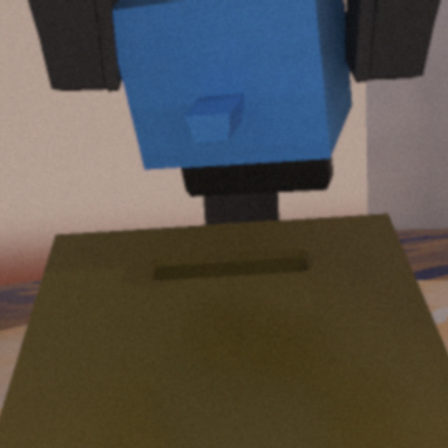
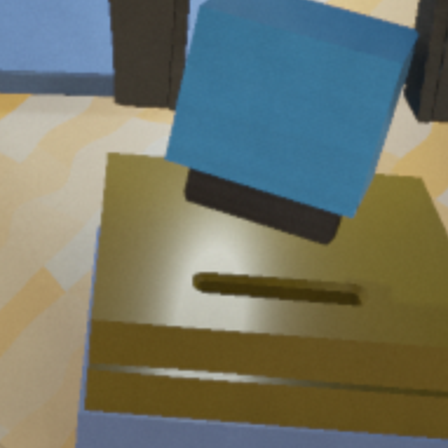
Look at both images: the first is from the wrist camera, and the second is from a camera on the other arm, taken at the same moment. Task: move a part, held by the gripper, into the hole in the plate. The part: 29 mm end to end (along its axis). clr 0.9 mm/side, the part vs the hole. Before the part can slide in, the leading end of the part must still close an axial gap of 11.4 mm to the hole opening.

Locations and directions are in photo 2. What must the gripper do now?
Tilt the part's back end 6.9° to the left, pivoting on its leading end. Roll it 17.1° anticlockwise, as seen from its back end. Shift the part 4.7 mm to the right and 2.4 mm away from the viewer. Then slide it straight in.

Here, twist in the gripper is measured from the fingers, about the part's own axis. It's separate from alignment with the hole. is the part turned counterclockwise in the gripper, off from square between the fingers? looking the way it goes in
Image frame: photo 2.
no

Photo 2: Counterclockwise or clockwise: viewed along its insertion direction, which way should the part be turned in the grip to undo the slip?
It should be turned counterclockwise in the grip.

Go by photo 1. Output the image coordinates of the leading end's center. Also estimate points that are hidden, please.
(258, 188)

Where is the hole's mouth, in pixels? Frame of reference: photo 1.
(229, 264)

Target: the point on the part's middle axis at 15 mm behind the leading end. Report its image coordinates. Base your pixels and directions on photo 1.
(243, 87)

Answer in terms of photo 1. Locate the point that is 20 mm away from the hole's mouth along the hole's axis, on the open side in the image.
(222, 138)

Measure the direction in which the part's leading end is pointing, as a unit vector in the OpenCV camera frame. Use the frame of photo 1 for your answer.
[0.18, 0.78, 0.60]

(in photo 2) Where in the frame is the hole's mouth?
(280, 288)

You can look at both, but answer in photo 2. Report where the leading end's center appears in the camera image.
(258, 219)

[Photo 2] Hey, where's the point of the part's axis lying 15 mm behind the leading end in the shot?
(286, 119)

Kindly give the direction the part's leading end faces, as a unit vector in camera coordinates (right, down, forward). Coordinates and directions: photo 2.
[-0.19, 0.83, 0.53]

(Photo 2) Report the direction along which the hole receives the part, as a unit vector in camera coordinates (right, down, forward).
[-0.07, 0.85, 0.53]

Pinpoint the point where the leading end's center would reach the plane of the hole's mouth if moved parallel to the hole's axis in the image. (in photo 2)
(247, 291)

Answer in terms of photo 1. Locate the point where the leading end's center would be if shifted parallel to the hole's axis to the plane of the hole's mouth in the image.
(260, 257)
